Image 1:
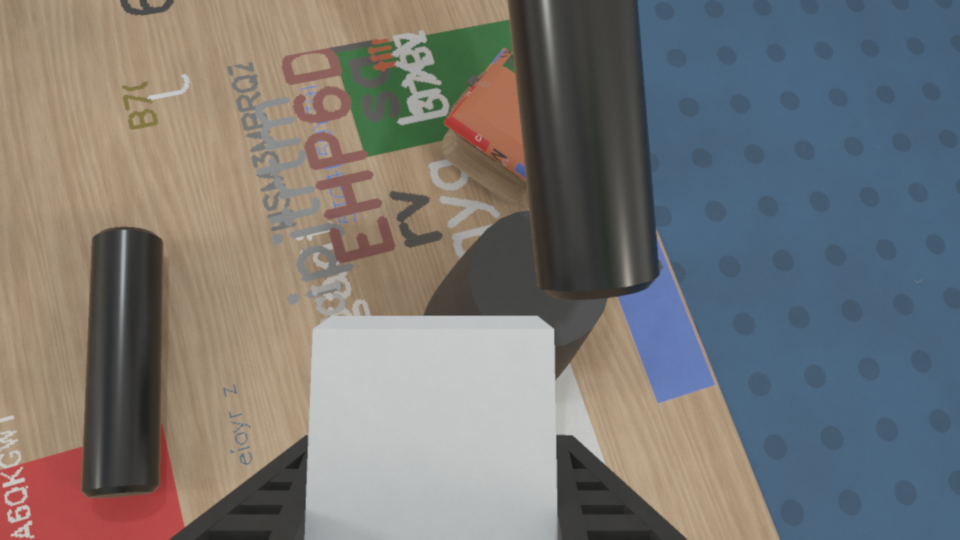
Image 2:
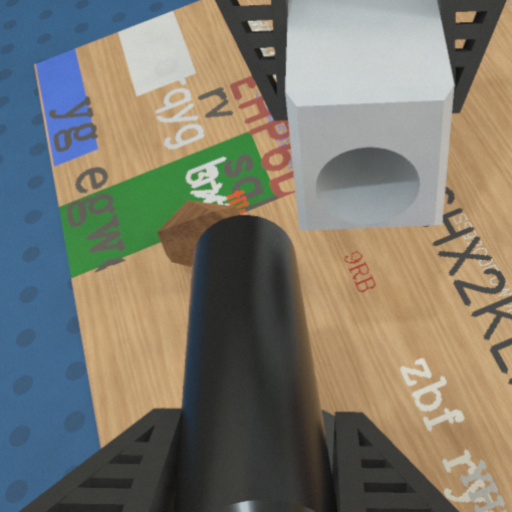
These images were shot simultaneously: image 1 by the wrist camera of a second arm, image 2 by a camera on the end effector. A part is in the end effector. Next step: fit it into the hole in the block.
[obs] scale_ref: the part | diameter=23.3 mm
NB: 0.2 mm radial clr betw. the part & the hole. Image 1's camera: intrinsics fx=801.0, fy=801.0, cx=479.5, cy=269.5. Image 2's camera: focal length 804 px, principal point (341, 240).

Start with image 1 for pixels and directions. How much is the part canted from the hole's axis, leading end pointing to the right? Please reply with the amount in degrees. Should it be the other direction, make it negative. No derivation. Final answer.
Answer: +5
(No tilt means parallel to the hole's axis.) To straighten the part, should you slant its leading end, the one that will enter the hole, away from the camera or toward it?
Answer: toward
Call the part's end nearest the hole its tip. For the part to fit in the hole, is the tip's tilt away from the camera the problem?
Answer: Yes
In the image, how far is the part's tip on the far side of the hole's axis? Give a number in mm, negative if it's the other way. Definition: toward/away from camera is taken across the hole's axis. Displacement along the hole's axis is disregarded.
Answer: +12.6
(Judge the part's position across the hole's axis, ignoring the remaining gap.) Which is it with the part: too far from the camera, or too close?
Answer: Too far from the camera, 12.6 mm.
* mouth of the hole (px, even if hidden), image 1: (445, 333)
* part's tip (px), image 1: (598, 289)
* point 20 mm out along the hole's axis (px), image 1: (446, 223)
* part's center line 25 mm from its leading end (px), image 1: (586, 158)
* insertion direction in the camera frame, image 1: [0.00, 0.98, -0.19]
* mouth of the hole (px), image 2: (367, 187)
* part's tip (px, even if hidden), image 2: (244, 257)
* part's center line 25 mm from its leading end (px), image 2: (247, 315)
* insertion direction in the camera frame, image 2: [-0.03, -0.73, 0.68]
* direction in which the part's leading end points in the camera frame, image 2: [-0.13, -0.46, 0.88]
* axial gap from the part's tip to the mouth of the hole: 9.8 mm
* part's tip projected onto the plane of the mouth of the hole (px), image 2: (246, 226)
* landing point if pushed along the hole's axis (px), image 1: (600, 340)
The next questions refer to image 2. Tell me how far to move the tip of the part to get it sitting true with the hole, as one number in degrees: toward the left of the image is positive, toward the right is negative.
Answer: -5°
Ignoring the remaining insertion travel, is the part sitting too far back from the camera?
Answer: Yes.
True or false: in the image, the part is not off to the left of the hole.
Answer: False
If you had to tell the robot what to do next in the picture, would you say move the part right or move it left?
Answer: I'd say move it right.
